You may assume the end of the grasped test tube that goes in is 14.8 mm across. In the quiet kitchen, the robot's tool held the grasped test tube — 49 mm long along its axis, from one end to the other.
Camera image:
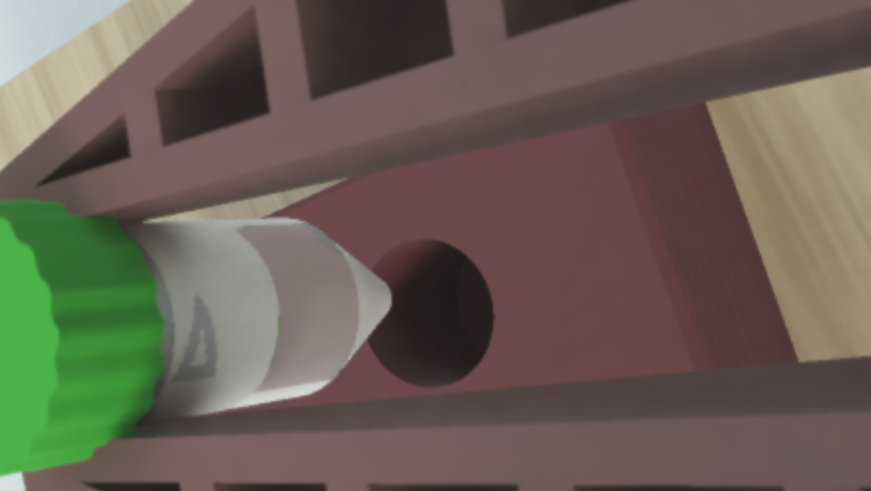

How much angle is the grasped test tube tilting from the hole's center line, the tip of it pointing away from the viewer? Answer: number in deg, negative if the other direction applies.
+1
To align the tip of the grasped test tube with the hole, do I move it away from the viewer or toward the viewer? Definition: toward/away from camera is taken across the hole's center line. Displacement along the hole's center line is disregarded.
away
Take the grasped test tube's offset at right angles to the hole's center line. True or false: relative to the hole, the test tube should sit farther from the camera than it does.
True
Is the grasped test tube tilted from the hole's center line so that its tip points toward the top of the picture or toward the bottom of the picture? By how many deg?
down, 2°
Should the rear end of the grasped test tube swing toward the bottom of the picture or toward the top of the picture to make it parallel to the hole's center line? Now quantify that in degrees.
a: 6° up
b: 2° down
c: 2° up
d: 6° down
b
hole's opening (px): [425, 313]
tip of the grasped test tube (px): [373, 298]
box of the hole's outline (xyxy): [361, 238, 493, 387]
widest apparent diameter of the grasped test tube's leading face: 42 px
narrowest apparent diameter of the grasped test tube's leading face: 36 px
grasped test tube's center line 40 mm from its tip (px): [52, 332]
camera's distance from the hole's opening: 17.4 cm
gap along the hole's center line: 36.1 mm
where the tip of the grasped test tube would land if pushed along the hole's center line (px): [566, 267]
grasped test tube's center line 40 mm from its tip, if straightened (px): [51, 350]
